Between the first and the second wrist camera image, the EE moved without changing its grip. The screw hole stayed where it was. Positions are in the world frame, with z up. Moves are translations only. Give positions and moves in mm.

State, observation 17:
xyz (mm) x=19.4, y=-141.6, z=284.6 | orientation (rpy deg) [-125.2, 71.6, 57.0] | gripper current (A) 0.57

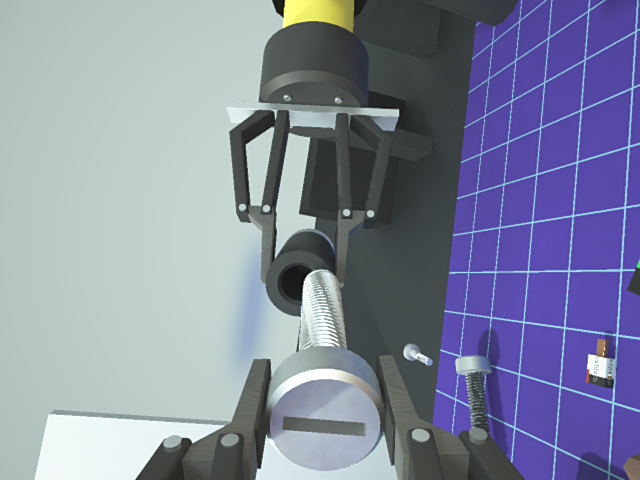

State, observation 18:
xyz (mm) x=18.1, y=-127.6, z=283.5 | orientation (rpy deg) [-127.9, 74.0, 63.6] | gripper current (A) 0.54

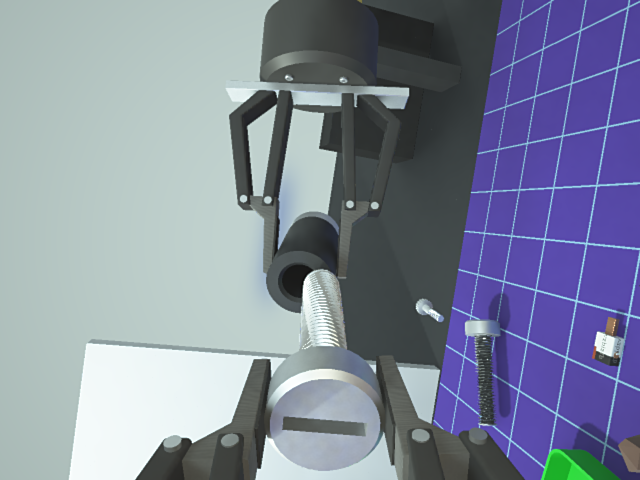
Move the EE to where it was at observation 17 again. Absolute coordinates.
x=19.4, y=-141.6, z=284.6
